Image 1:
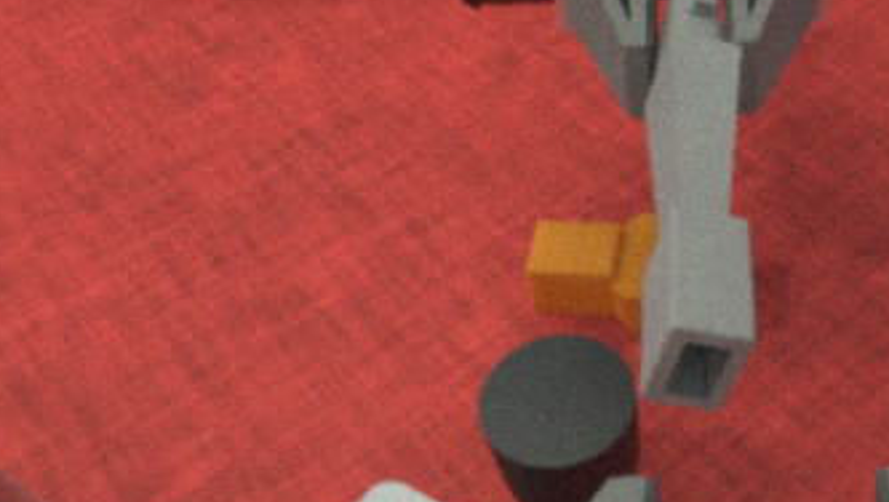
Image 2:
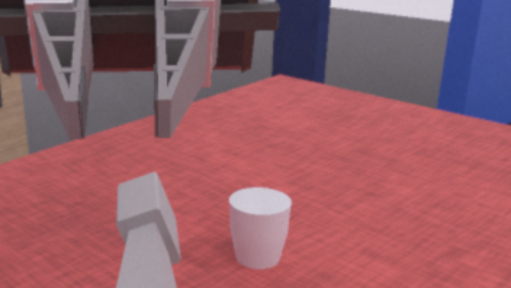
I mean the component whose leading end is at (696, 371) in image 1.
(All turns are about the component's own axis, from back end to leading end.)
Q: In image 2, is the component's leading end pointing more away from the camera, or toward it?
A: Away
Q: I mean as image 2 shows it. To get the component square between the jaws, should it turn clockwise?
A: Yes
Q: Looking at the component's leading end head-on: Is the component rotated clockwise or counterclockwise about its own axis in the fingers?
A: Clockwise
